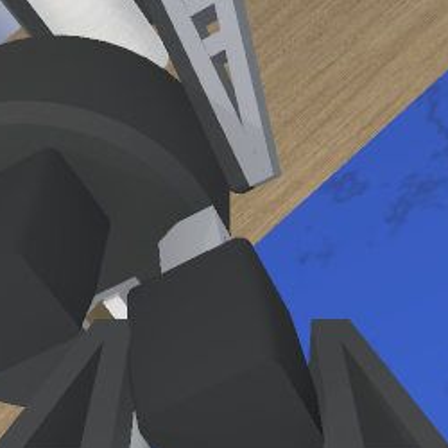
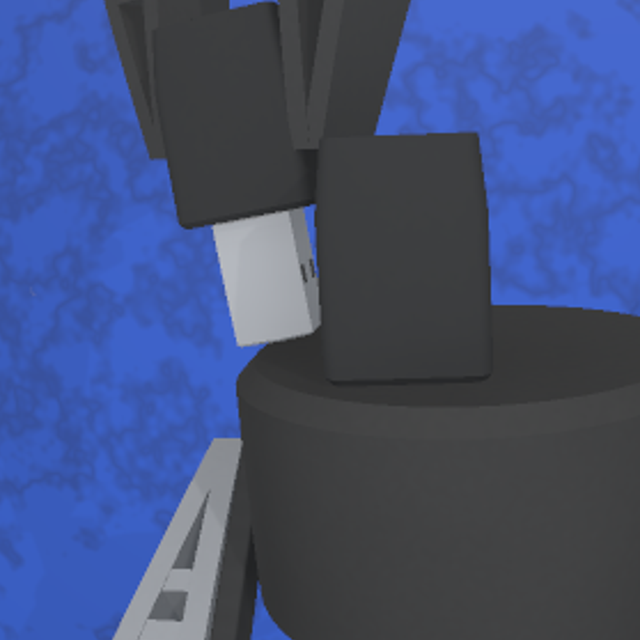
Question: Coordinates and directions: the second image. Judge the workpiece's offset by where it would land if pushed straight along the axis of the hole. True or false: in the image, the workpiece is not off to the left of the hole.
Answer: False
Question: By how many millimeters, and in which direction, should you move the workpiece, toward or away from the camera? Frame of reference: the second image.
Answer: 3.5 mm away from the camera
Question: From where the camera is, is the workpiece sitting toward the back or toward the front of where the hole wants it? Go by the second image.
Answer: front
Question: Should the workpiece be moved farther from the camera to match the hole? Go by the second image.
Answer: Yes
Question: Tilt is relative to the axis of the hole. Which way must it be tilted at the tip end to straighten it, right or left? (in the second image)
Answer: left
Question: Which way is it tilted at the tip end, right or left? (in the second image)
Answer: right
